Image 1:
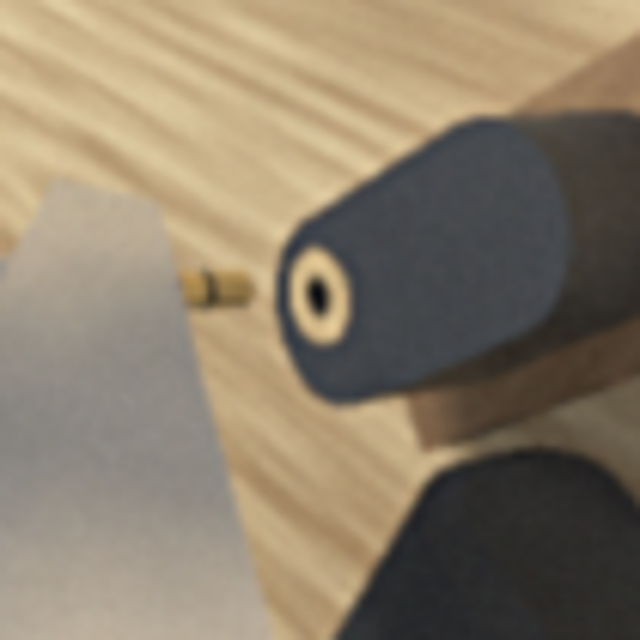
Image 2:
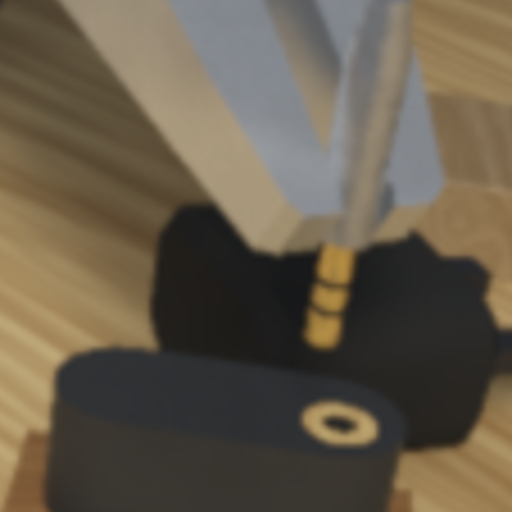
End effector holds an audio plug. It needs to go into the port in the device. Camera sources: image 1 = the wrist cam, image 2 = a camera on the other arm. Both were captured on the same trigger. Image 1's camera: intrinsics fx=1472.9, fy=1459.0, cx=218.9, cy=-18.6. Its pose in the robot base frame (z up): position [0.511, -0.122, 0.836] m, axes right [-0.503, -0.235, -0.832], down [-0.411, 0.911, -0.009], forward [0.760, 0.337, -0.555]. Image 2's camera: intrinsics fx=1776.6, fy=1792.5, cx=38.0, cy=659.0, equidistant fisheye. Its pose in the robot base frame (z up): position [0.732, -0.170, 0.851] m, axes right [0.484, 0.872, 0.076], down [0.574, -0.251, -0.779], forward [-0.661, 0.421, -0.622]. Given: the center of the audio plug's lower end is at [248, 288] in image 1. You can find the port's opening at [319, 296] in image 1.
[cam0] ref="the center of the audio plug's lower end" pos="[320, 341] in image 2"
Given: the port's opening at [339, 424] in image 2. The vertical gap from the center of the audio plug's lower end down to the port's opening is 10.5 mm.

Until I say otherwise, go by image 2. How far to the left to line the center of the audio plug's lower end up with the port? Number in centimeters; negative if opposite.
-0.39
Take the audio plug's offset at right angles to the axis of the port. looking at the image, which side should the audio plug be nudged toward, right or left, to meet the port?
right
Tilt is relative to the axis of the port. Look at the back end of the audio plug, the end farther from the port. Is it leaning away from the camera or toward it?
Toward it
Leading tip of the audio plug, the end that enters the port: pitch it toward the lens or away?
Toward the lens
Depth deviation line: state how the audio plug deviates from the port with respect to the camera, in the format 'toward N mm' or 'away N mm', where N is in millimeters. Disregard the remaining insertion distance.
toward 0.9 mm
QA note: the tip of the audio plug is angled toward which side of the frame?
Left
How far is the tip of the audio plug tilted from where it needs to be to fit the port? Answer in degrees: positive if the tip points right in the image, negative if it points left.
-2°
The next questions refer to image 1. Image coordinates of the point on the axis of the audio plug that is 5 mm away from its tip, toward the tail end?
[199, 290]
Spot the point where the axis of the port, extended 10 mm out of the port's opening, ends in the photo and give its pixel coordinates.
[232, 308]
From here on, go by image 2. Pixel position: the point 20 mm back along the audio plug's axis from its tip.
[353, 184]
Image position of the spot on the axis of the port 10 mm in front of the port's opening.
[354, 347]
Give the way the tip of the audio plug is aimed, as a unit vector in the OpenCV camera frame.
[-0.08, 0.72, 0.69]
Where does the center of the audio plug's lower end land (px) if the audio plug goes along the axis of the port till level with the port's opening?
[305, 421]
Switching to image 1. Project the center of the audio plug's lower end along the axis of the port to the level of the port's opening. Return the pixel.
[340, 276]
